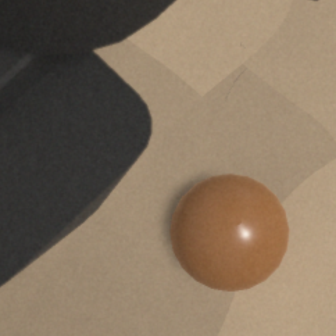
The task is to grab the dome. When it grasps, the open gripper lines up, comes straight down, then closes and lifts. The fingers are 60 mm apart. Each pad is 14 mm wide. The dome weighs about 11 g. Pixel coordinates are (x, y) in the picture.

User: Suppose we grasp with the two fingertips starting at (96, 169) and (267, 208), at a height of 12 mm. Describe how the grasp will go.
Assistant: A finger hits the dome on the way in.
